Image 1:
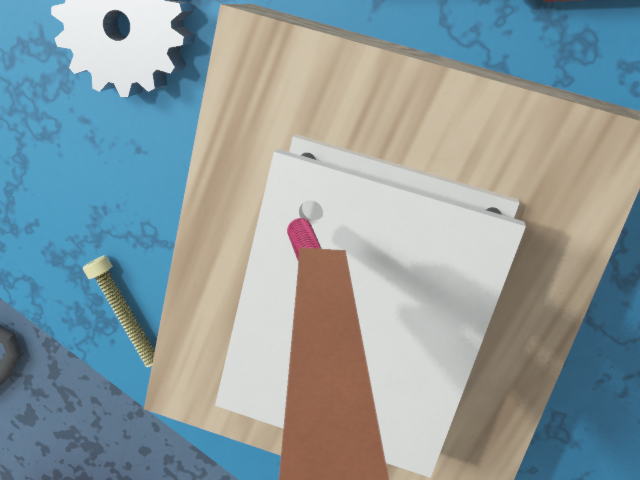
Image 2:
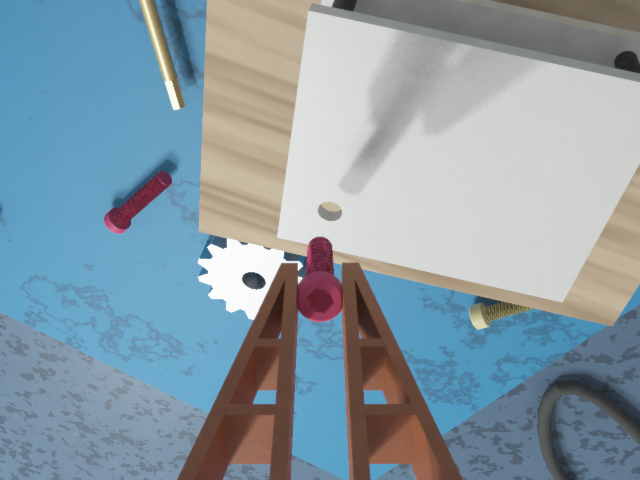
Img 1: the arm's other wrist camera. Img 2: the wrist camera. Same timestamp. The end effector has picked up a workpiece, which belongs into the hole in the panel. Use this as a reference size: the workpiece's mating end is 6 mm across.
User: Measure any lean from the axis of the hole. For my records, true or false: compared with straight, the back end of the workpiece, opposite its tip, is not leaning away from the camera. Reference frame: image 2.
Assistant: True
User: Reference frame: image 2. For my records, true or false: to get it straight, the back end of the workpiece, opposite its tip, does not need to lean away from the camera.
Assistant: False
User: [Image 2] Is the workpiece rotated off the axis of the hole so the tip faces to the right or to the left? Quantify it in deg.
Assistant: Left, 4 degrees
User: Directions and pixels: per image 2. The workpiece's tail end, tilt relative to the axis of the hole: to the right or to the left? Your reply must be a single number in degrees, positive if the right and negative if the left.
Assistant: 4
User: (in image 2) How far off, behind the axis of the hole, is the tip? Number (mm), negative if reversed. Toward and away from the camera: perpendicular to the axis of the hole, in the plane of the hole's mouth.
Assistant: 0.0
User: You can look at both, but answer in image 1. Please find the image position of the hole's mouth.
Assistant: x=310, y=212
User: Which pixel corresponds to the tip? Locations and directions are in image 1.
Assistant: x=299, y=228
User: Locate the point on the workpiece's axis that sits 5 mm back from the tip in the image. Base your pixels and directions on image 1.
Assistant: x=303, y=239
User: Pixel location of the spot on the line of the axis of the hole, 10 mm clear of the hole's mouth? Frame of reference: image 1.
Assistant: x=302, y=224
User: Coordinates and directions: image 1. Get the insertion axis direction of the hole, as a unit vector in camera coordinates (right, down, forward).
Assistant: [0.19, -0.31, 0.93]
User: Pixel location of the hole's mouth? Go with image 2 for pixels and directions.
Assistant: x=329, y=211
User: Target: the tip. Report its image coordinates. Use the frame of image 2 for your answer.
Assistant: x=320, y=247
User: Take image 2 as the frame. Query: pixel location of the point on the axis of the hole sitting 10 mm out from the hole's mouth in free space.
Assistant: x=323, y=237
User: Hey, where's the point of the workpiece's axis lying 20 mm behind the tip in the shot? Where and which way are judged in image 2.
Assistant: x=320, y=276
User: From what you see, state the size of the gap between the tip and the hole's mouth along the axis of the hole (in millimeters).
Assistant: 13.7 mm
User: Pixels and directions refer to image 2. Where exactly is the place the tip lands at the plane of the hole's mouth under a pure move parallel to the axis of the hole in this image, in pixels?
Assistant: x=329, y=211
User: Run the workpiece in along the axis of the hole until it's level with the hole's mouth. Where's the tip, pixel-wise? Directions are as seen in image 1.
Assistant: x=310, y=212
